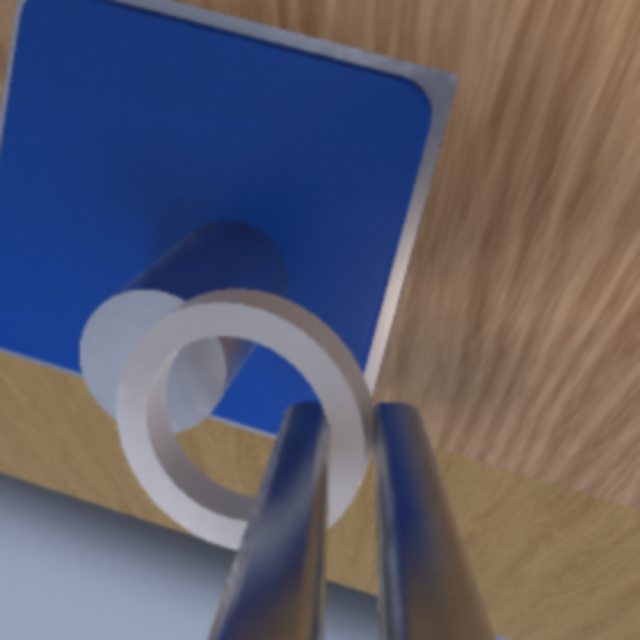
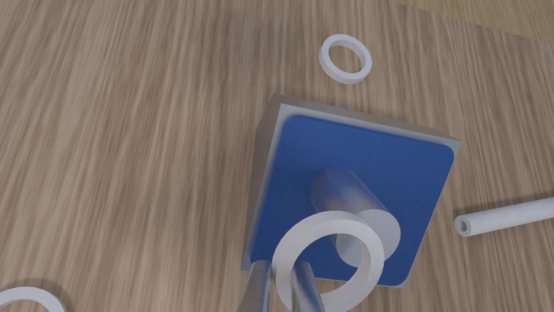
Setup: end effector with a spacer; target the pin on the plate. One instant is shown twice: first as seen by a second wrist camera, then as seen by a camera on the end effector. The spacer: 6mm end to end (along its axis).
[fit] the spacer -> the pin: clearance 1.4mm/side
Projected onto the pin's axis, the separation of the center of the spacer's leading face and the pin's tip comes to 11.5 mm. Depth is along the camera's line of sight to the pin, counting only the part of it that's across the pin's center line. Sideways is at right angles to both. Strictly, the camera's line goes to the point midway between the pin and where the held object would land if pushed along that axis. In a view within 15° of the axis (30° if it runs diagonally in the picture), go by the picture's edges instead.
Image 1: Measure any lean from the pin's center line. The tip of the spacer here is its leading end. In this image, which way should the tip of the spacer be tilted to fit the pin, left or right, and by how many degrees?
Left, 5 degrees
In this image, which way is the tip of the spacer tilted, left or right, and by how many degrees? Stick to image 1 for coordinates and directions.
Right, 5 degrees
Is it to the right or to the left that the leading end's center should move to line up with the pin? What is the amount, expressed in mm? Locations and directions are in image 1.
Left, 16.7 mm
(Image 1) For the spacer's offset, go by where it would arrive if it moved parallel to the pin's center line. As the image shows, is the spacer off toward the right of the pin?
Yes
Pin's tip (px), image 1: [151, 363]
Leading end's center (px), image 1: [251, 410]
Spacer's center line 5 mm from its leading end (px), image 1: [238, 426]
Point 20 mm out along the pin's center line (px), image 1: [98, 421]
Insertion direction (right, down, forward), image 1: [0.17, -0.19, 0.97]
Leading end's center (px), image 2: [324, 260]
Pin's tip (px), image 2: [368, 239]
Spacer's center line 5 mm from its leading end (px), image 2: [330, 269]
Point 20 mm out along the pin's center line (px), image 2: [391, 272]
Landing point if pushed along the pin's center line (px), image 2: [316, 241]
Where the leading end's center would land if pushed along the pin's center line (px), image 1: [271, 377]
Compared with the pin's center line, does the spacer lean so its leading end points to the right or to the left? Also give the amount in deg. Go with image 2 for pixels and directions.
Left, 5 degrees
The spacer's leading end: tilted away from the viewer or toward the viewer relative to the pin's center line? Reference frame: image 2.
Toward
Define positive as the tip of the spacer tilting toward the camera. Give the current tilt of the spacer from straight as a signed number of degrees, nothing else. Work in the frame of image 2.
3
